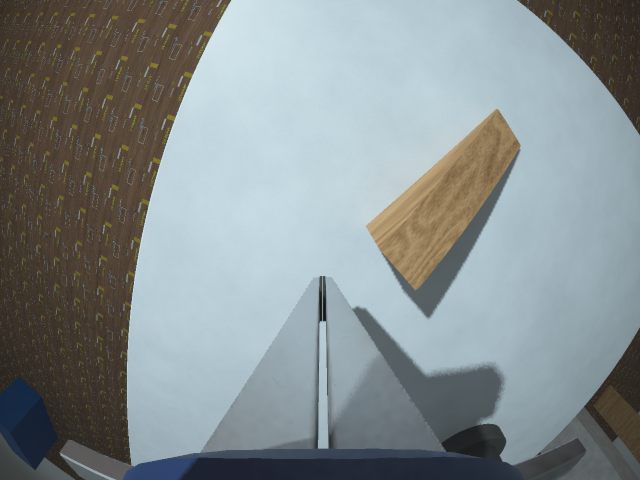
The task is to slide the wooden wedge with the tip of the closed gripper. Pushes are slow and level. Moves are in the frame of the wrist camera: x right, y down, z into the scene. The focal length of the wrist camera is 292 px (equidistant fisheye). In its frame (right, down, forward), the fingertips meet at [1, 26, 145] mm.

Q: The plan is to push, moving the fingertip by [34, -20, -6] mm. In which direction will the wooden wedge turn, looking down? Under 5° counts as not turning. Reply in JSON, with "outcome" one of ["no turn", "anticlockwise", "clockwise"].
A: {"outcome": "no turn"}

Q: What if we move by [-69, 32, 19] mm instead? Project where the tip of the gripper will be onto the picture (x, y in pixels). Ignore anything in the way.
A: [209, 334]

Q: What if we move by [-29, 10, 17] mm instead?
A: [270, 302]

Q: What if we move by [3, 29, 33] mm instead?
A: [327, 326]

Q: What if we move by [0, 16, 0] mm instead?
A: [322, 321]

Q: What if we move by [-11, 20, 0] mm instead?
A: [301, 329]

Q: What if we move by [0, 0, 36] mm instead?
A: [322, 281]
